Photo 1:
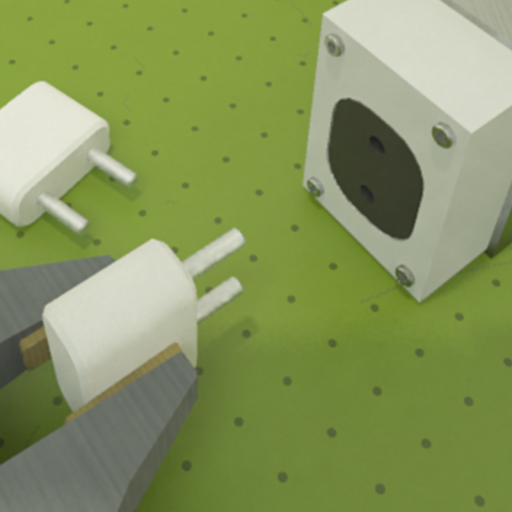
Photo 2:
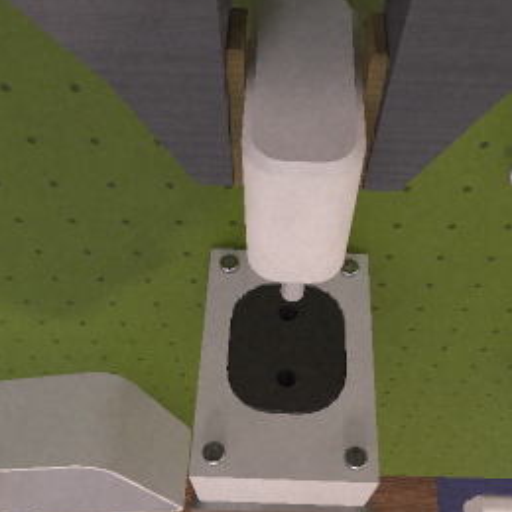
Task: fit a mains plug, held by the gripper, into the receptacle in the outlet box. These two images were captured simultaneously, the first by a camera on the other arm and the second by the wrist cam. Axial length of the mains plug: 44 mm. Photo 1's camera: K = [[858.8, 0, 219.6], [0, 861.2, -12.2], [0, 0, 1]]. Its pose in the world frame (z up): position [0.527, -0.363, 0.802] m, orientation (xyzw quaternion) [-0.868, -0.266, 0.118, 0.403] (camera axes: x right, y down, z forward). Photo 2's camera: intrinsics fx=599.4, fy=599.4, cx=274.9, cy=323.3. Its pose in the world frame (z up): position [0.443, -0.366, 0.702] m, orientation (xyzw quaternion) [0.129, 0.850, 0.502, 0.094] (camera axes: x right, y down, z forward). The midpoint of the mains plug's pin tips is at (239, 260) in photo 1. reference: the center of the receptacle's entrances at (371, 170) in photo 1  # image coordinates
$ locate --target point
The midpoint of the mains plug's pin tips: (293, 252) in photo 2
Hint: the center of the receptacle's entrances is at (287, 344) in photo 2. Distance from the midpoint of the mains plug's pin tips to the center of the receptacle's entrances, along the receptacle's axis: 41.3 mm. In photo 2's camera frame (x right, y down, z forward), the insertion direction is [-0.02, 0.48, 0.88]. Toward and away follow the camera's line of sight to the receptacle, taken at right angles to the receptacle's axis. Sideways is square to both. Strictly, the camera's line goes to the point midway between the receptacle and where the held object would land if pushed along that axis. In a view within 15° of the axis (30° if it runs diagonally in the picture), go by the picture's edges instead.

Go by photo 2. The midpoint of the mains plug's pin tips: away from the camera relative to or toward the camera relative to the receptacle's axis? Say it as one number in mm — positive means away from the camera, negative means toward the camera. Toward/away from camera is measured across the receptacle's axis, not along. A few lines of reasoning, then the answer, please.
Photo 2: tip at (293, 252), receptacle at (287, 344)
Photo 1: tip at (239, 260), receptacle at (371, 170)
Let g be the gap along the axis, d the offset away from photo 2's camera, and s the offset to the right in photo 2
s ≈ -0.2 mm
In photo 2 it looks 18.5 mm out along the axis: 0.45 g + 0.89 d = 18.5
In photo 1 it looks 35.6 mm out along the axis: 0.86 g + 0.46 d + 0.2 s = 35.6
Solving: g = 41.6 mm, d = -0.2 mm
So: -0.2
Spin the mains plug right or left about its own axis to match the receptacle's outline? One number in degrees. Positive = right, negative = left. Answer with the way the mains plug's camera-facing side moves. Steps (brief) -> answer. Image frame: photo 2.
Across its tip, its midline runs from (282, 252) to (303, 253)
Matched to the receptacle, that would run from (282, 252) to (303, 253)
So it's rolled about 0°
So: 0
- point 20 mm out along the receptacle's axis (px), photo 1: (310, 211)
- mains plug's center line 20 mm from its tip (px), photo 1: (164, 311)
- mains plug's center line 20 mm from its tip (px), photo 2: (297, 184)
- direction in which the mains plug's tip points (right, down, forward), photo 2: [-0.01, 0.48, 0.88]
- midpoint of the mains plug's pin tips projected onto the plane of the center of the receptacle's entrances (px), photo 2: (286, 344)
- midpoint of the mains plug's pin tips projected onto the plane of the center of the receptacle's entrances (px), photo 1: (372, 171)
